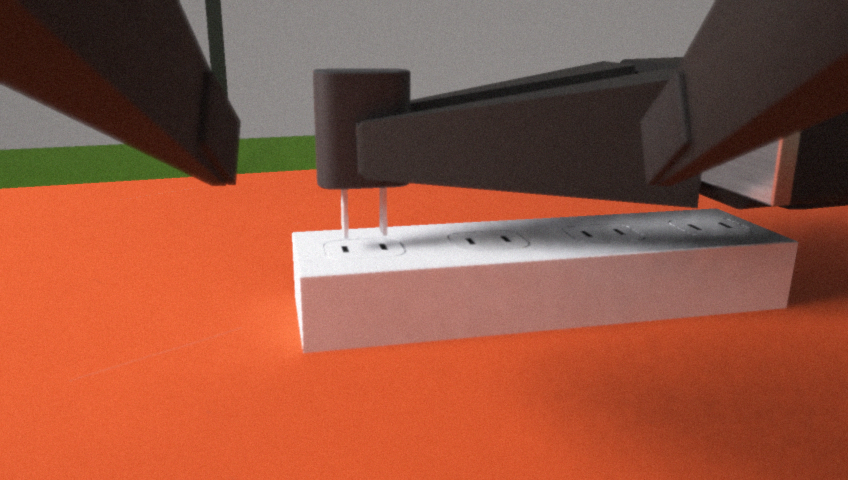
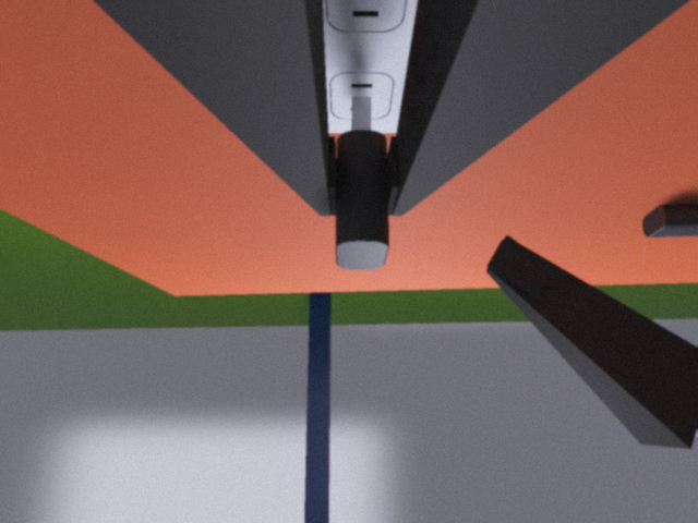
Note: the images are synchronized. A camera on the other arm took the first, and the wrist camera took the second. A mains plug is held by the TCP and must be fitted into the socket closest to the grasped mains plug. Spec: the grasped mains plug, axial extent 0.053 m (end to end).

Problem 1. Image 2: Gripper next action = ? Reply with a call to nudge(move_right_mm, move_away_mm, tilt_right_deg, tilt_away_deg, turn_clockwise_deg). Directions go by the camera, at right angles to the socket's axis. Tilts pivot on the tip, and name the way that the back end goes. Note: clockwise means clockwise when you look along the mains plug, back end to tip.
nudge(0.2, 0.2, 0, 0, 0)
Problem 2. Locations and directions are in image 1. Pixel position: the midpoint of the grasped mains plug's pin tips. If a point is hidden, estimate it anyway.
(364, 234)
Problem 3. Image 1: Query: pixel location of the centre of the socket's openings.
(364, 247)
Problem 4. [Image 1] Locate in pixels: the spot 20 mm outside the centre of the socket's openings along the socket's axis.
(363, 189)
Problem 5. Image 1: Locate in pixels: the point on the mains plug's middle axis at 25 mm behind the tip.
(363, 159)
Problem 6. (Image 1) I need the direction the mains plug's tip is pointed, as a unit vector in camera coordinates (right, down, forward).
[-0.01, 0.95, 0.30]
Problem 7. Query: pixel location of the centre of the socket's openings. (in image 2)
(361, 97)
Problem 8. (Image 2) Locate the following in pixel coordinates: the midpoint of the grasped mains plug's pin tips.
(360, 108)
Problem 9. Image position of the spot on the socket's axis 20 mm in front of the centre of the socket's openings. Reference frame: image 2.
(361, 149)
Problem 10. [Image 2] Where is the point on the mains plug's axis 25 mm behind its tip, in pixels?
(361, 175)
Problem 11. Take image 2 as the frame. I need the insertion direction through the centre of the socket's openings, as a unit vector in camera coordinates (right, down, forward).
[0.00, -0.95, 0.30]
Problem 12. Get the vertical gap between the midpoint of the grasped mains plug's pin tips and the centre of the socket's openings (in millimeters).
4.5
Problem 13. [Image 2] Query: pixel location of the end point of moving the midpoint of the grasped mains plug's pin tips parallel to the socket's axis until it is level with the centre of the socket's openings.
(360, 97)
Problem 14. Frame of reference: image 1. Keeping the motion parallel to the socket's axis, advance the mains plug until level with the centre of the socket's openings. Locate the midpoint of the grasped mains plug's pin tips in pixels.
(364, 247)
